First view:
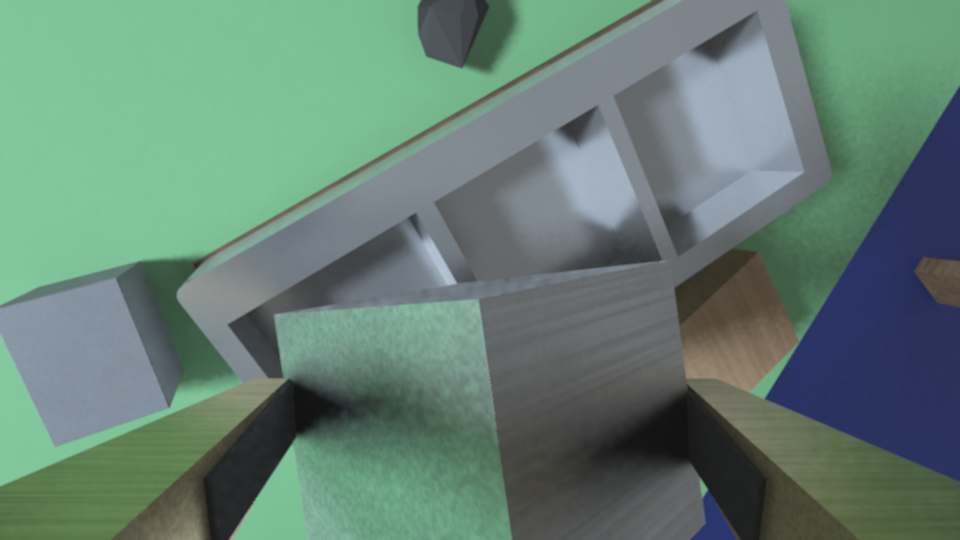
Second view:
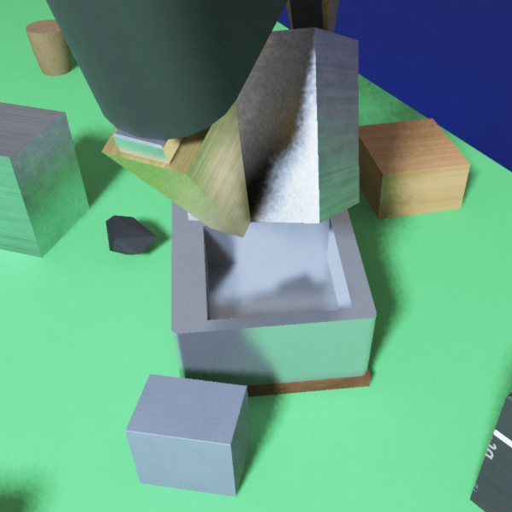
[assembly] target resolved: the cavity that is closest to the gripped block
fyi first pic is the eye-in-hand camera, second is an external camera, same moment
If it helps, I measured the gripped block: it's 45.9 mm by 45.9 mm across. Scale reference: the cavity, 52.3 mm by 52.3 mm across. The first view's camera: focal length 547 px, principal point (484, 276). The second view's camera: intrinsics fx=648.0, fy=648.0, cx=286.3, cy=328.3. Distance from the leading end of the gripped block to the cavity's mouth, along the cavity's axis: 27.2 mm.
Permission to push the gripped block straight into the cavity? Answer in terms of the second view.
Not yet. Swing the gripped block's back end 2° right and 30° toward the camera, pivoting on its leading end. Twist it 27° counterclockwise, as seen from its back end. Then guide it straight in.

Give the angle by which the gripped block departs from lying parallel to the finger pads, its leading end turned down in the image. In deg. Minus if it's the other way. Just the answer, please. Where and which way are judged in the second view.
44
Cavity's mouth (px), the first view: (380, 350)
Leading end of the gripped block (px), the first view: (394, 402)
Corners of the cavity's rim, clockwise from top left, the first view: (227, 324), (416, 212), (507, 371), (346, 480)
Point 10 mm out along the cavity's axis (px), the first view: (385, 363)
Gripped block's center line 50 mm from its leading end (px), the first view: (586, 430)
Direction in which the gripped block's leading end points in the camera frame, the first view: [-0.69, 0.08, 0.72]
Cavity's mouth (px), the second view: (273, 264)
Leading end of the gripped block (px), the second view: (278, 210)
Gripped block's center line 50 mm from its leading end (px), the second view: (271, 57)
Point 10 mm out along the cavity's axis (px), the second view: (273, 245)
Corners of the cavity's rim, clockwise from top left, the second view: (203, 225), (329, 217), (352, 308), (207, 320)
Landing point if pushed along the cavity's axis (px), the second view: (278, 267)
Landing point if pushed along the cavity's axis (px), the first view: (377, 359)
